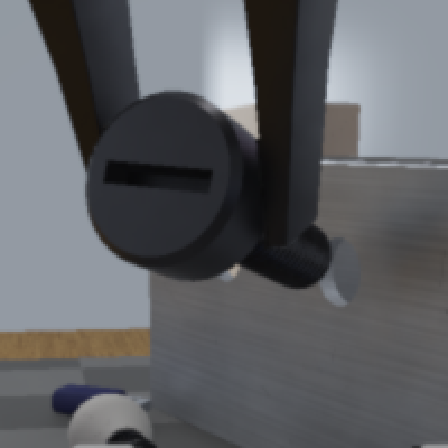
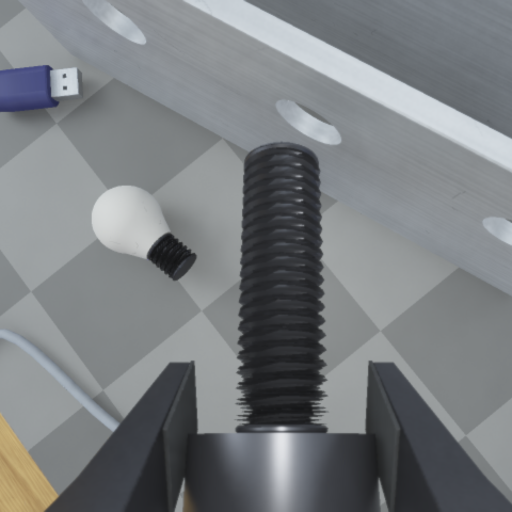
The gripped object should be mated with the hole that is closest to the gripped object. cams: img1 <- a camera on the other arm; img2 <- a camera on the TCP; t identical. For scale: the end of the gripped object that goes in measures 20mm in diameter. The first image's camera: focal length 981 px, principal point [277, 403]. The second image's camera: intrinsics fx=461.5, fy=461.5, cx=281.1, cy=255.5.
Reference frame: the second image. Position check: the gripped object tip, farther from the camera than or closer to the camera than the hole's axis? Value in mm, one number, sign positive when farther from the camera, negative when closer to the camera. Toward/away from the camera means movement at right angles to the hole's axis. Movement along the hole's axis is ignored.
-4.9
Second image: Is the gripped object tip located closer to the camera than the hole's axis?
Yes
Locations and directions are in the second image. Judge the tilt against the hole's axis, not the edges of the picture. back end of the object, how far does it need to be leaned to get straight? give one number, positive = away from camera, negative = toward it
+24°
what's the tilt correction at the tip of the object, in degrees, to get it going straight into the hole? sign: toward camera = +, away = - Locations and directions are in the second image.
+24°
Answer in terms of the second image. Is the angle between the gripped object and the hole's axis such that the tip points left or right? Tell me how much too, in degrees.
25° left
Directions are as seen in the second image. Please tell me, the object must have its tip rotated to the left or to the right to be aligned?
To the right.
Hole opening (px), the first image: [338, 271]
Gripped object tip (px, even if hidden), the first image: [301, 256]
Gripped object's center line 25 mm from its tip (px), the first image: [266, 237]
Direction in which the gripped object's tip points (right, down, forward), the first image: [0.39, 0.06, 0.92]
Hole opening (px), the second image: [308, 123]
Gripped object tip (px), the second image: [281, 162]
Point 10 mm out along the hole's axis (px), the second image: [289, 154]
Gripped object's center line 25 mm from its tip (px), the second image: [281, 252]
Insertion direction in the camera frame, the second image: [0.50, -0.87, 0.05]
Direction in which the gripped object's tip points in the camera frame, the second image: [0.00, -0.93, 0.37]
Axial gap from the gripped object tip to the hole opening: 14.0 mm
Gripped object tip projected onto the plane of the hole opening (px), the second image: [308, 116]
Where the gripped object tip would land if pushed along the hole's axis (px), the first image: [339, 254]
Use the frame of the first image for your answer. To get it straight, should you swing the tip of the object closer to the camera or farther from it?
closer
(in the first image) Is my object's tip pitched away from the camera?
Yes.
